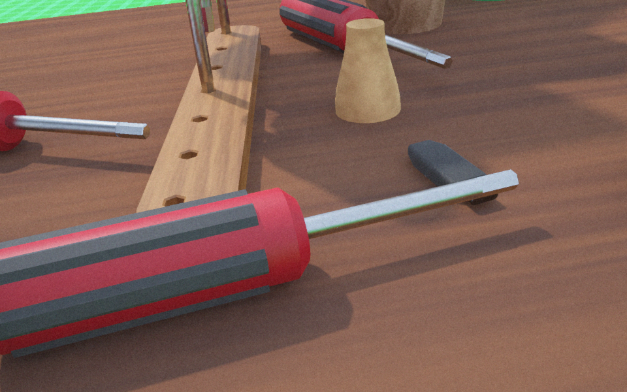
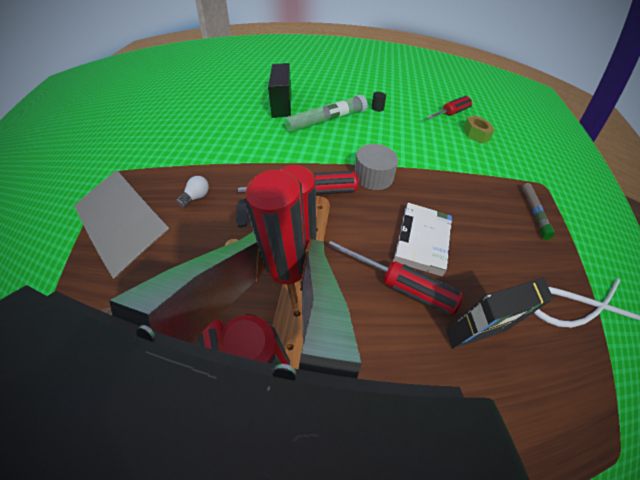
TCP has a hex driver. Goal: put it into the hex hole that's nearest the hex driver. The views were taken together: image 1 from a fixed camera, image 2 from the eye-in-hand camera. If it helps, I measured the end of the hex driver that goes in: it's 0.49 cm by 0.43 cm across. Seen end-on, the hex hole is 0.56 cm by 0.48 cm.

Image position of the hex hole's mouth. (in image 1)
[215, 67]
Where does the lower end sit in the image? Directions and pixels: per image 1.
[209, 31]
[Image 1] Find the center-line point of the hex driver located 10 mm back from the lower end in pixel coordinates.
[205, 5]
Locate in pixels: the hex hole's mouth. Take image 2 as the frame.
[297, 313]
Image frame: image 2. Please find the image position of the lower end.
[295, 306]
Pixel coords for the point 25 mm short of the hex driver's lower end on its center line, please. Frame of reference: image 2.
[292, 291]
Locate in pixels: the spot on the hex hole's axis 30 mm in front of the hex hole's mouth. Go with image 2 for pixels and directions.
[294, 298]
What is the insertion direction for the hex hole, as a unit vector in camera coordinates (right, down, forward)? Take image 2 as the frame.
[0.00, 0.56, 0.83]
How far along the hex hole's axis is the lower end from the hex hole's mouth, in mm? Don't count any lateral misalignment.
15 mm
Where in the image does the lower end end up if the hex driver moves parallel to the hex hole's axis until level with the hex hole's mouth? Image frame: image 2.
[297, 313]
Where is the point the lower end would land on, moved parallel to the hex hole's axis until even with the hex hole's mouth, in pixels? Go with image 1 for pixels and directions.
[215, 67]
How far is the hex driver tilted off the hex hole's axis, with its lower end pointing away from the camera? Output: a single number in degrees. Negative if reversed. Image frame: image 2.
0
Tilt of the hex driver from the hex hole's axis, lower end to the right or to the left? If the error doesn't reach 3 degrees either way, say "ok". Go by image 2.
ok
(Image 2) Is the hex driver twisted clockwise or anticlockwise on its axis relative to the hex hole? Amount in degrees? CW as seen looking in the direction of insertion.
Can't tell exactly from this view: somewhere between 24 degrees clockwise and 15 degrees anticlockwise. A closer look or another angle would help.
